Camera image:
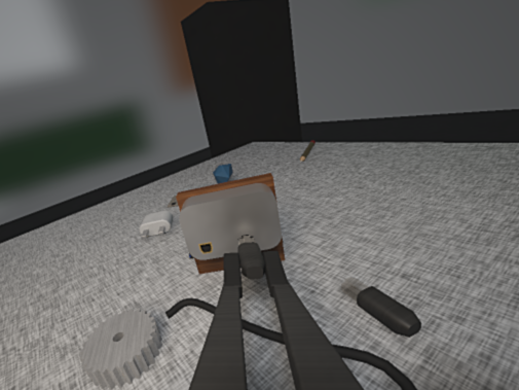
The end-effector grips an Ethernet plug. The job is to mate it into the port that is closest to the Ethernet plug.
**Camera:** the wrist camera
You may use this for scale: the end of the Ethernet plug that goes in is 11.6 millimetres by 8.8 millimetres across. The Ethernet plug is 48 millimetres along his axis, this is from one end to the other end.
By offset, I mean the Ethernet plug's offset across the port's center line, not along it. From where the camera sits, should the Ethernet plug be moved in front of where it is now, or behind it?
behind

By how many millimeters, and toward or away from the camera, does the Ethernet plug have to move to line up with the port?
1.5 mm away from the camera.

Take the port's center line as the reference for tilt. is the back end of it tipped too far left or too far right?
right

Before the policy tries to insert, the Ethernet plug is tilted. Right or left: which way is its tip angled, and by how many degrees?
Left, 3 degrees

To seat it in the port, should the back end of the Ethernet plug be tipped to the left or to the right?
left

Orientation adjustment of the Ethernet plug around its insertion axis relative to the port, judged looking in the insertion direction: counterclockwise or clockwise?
counterclockwise

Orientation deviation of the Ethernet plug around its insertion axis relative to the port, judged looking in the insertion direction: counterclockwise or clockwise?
clockwise

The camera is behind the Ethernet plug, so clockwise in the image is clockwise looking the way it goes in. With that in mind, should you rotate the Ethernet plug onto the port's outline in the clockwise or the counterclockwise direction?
Rotate it in the counterclockwise direction.

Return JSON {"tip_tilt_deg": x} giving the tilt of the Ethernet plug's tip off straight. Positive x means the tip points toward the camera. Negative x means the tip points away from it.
{"tip_tilt_deg": -6}

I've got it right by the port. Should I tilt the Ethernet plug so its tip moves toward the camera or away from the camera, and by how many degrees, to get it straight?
Tip toward the camera, 6°

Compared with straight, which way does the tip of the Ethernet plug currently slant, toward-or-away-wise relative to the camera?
Away from the camera
